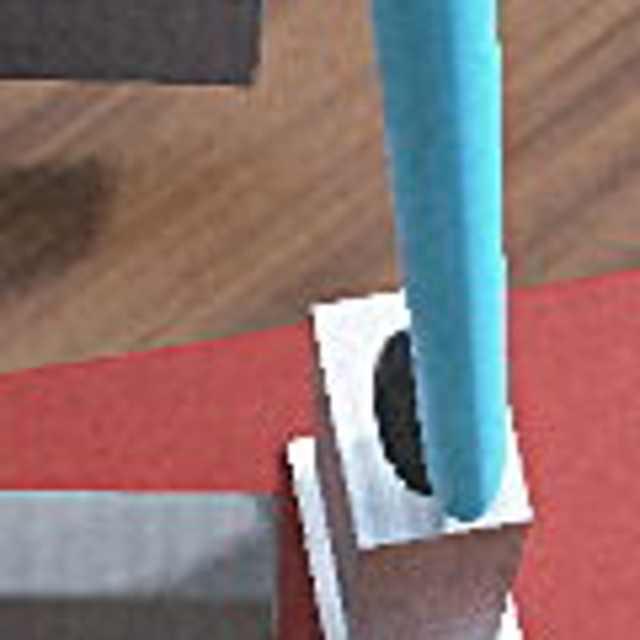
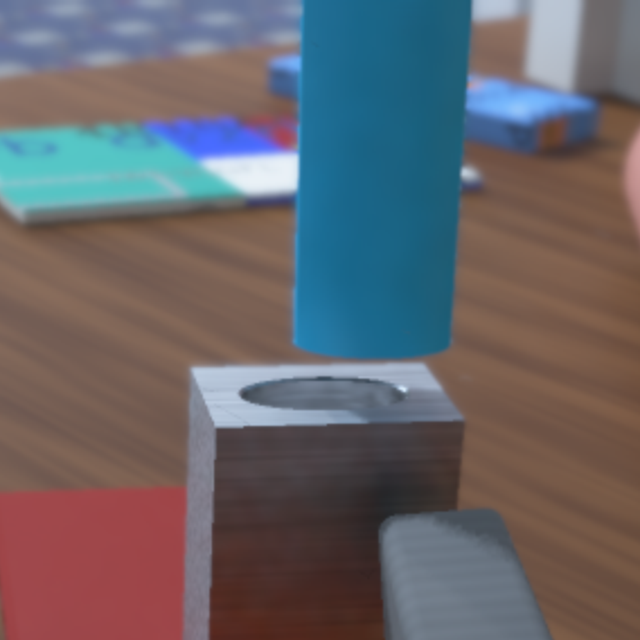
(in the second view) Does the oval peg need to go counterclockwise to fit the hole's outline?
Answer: Yes
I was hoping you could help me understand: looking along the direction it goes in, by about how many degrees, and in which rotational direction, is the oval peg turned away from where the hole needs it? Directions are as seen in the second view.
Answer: 10.7° clockwise
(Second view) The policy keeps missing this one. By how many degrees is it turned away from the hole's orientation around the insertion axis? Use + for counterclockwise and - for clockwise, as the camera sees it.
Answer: -10.7°
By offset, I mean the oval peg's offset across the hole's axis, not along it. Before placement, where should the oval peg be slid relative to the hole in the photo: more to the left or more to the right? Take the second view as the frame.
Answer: It should be slid more to the left.
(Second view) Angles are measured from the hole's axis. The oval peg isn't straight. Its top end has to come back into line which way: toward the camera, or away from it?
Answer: away
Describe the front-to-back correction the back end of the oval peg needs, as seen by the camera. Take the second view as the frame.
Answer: Leaning away from the camera
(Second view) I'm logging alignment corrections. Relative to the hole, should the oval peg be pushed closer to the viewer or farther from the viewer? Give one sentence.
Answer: It should be pushed closer to the viewer.
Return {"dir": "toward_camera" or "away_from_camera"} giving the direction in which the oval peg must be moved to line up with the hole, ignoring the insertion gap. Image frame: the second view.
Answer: {"dir": "toward_camera"}
